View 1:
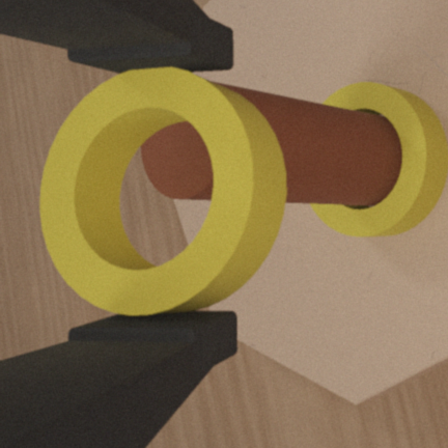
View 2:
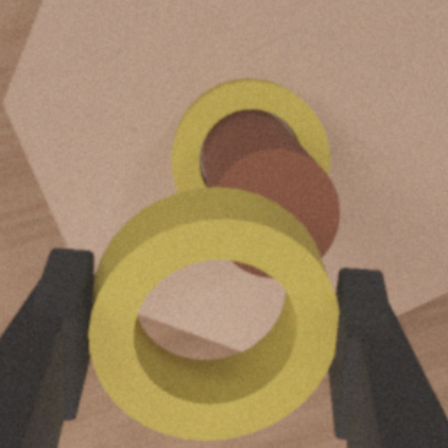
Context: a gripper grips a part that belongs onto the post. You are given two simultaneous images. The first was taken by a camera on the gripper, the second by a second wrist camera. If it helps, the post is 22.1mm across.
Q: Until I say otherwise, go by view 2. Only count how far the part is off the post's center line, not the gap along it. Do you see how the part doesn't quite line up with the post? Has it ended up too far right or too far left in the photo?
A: It's ended up too far left.
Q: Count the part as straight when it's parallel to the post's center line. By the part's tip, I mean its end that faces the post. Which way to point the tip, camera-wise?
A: Away from the camera.
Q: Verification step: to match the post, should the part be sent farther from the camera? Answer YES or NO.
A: NO
